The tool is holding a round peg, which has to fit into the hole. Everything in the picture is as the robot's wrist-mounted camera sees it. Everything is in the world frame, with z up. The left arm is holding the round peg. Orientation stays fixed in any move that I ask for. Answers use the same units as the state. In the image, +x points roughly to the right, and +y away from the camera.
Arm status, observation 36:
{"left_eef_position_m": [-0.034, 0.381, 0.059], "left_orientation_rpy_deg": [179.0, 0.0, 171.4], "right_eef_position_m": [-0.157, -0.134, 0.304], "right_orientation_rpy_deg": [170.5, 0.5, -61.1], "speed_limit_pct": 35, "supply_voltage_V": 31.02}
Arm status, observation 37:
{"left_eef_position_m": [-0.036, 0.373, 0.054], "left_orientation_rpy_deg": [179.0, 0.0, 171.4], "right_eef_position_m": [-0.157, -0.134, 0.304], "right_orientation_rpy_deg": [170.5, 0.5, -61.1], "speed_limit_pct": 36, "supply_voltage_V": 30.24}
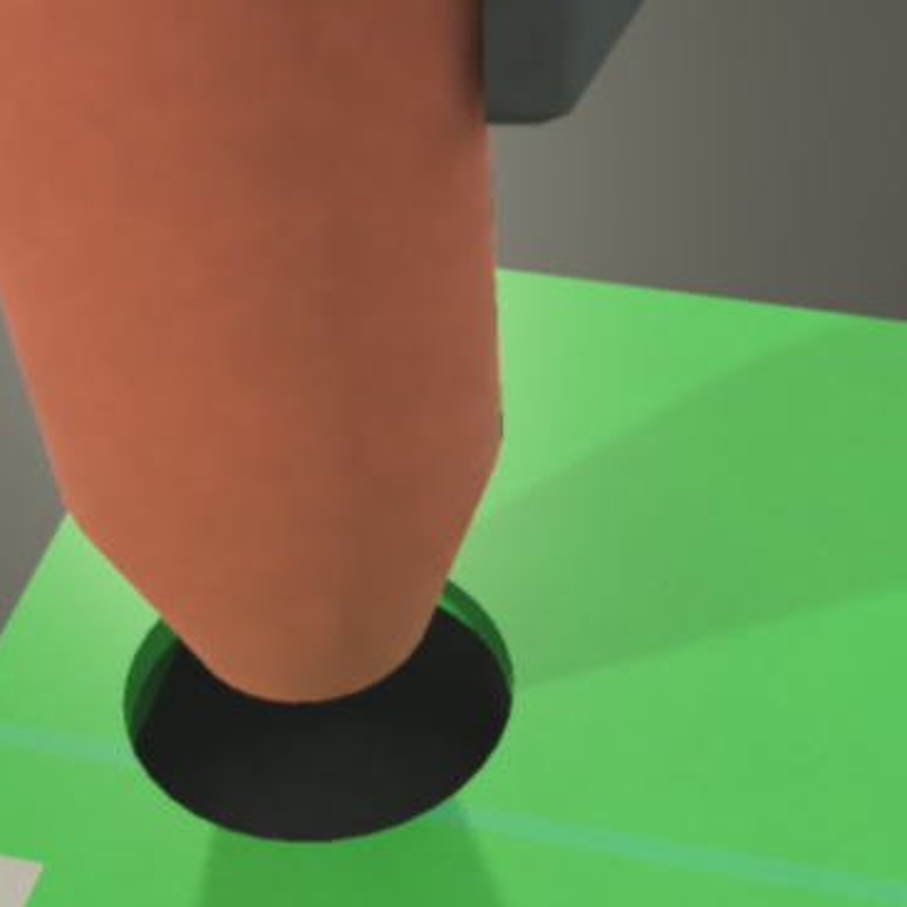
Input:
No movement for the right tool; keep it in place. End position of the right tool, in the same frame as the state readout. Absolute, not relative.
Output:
[-0.157, -0.134, 0.304]
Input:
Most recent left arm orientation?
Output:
[179.0, 0.0, 171.4]
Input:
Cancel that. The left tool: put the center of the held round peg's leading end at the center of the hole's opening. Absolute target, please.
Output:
[-0.036, 0.373, 0.047]
